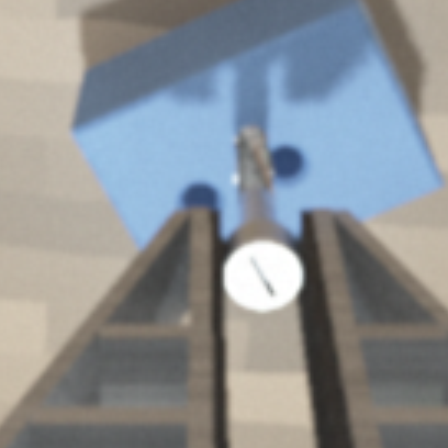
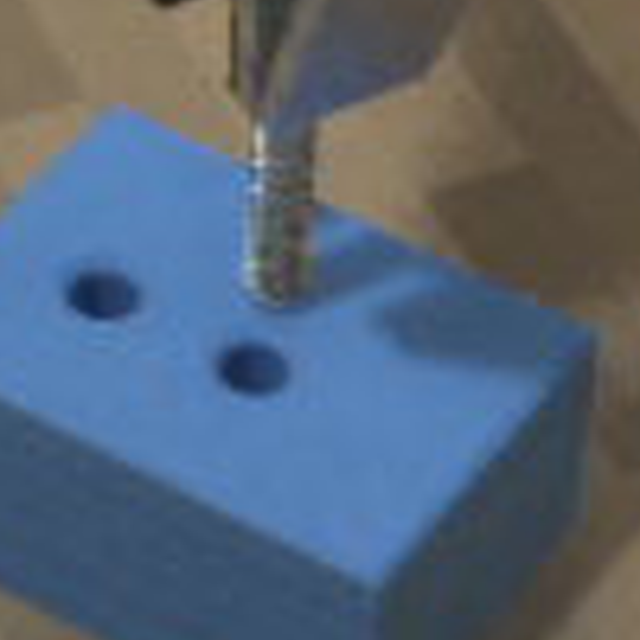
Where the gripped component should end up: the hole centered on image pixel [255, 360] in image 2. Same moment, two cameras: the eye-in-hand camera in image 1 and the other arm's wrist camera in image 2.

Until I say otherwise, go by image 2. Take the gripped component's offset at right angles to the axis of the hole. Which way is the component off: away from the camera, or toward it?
away

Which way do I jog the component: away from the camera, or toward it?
toward

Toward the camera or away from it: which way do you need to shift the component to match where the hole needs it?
Toward

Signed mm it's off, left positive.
-0.9 mm
